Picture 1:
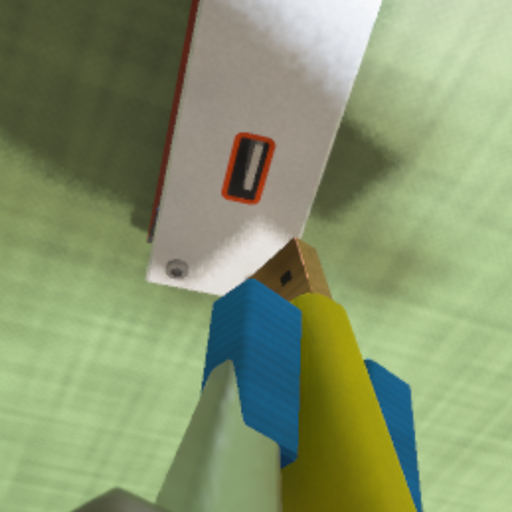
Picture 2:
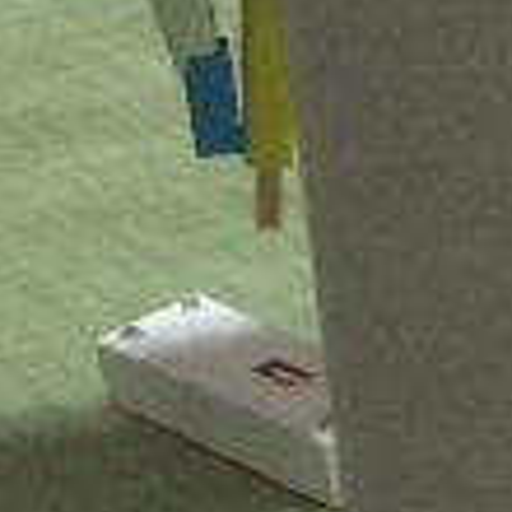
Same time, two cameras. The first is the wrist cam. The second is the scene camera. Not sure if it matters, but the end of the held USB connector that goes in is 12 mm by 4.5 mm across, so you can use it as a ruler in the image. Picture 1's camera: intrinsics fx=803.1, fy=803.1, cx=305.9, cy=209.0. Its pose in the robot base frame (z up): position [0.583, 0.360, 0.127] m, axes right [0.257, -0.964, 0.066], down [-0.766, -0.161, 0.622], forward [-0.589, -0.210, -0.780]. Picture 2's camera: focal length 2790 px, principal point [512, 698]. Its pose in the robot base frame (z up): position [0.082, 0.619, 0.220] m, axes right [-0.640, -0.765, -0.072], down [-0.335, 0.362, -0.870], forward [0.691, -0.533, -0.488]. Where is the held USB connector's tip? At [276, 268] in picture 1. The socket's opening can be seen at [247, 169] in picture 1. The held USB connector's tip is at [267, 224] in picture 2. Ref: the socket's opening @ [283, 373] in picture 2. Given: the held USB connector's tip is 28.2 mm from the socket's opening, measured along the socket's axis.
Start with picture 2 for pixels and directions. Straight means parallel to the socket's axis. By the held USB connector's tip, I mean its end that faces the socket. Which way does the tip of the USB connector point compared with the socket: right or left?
Left
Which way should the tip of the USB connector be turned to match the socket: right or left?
Right
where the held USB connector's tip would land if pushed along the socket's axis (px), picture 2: [292, 358]
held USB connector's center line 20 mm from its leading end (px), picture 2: [266, 118]
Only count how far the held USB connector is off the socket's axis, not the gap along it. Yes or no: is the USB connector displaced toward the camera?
No
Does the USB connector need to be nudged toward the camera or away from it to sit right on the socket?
Toward it
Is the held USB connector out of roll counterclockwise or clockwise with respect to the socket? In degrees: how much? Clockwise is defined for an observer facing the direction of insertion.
30° clockwise
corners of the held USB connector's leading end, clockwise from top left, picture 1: [236, 287], [294, 234], [316, 248], [259, 299]
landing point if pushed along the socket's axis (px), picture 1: [282, 157]
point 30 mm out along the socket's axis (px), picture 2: [255, 229]
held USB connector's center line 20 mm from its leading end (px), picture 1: [306, 378]
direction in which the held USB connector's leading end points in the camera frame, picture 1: [-0.22, -0.62, 0.75]
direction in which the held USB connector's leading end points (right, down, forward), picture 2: [-0.03, 0.92, 0.39]
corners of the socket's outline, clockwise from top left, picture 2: [254, 370], [274, 360], [312, 377], [291, 386]
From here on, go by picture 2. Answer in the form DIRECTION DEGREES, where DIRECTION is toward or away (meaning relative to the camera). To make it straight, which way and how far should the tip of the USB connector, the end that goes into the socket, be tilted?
away 8
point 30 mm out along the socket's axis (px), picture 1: [234, 289]
